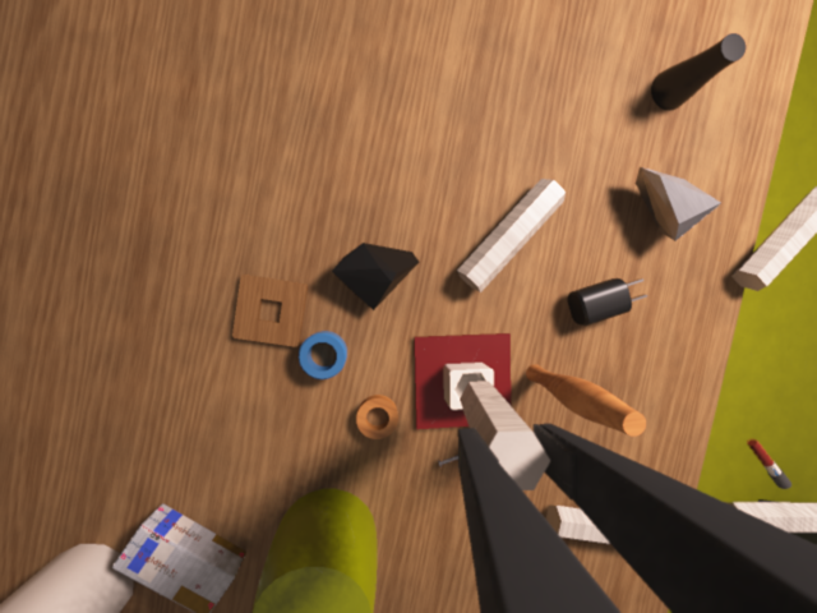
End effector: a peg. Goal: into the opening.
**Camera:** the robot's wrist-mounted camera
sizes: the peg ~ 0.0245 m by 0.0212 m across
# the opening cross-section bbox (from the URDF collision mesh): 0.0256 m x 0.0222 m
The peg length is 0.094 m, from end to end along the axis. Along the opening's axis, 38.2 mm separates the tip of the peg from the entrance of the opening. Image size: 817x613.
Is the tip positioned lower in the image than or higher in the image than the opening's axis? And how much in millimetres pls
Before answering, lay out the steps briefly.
Tip at (479, 398), opening at (471, 389)
Gap along the axis ≈ 38.2 mm
Pushed straight in, it lands at (464, 383)
Its miss has a component of 6.3 px toward the top of the picture
Scale that way ≈ 1.38 px/mm
Offset = 6.3 / 1.38 = 4.6 mm
=> 4.6 mm higher
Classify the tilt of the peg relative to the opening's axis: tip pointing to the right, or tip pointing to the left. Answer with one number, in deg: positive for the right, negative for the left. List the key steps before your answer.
Tip at (479, 398)
50 mm back along its center line: (493, 423)
If it were straight, that would be at (509, 429)
The difference has a component of 15.0 px to the left
At about 2.03 px/mm, that's 15.0 / 2.03 = 7.4 mm
Its rear end leans asin(7.4 / 50) = 9° that way, so its tip points to the right
=> 9
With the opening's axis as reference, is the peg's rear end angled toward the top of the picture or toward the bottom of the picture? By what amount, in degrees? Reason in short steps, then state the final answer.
Tip at (479, 398)
50 mm back along its center line: (493, 423)
If it were straight, that would be at (509, 429)
The difference has a component of 5.6 px toward the top of the picture
At about 2.05 px/mm, that's 5.6 / 2.05 = 2.7 mm
Its rear end leans asin(2.7 / 50) = 3° that way, so its tip points toward the bottom of the picture
=> 3 deg up
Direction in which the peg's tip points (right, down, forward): [0.05, 0.00, 1.00]
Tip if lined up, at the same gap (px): (488, 405)
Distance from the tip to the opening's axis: 7.4 mm
